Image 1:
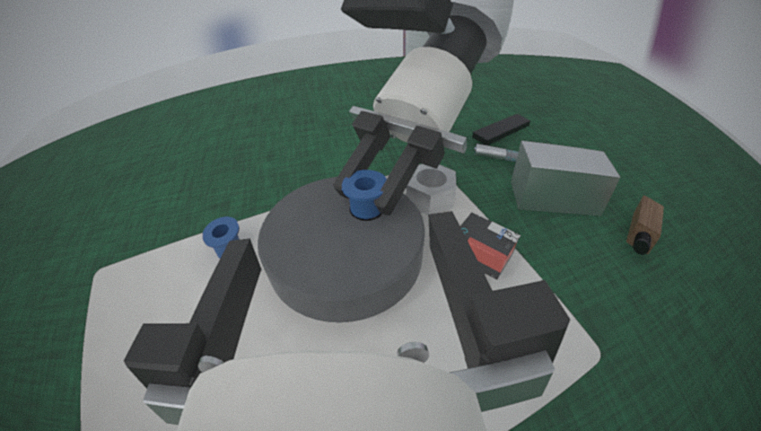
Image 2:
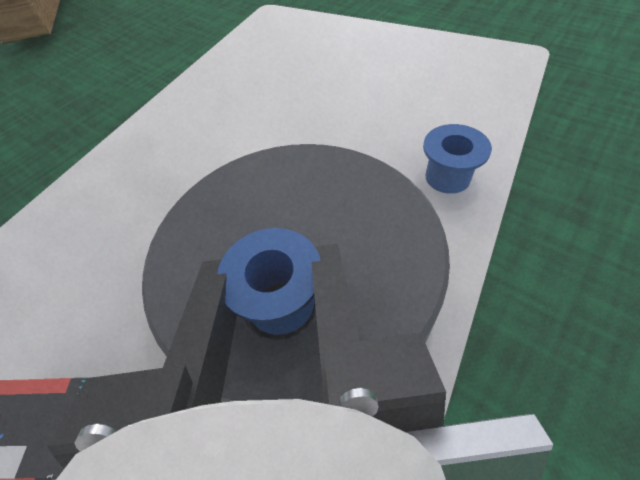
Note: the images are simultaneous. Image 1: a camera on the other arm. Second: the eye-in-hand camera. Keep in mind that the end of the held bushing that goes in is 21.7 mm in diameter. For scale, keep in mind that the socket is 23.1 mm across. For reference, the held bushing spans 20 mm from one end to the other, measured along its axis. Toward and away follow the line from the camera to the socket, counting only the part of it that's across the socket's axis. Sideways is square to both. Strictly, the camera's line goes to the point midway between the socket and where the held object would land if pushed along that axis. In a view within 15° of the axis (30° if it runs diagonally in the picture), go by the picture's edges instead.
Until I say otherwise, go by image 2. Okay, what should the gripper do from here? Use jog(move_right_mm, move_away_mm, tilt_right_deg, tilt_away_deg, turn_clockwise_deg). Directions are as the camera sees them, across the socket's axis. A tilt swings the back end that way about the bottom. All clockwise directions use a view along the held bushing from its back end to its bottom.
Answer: jog(-0.5, 0.0, 0, 0, 0)
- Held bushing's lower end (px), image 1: (366, 207)
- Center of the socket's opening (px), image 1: (367, 208)
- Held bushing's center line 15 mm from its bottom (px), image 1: (365, 190)
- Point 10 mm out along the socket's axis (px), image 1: (366, 197)
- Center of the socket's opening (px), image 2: (279, 303)
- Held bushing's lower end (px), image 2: (280, 302)
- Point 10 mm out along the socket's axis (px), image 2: (274, 289)
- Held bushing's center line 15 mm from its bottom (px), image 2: (272, 279)
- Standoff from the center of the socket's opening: 0.9 mm
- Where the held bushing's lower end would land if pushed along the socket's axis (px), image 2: (281, 303)
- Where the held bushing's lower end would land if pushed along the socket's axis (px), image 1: (366, 208)
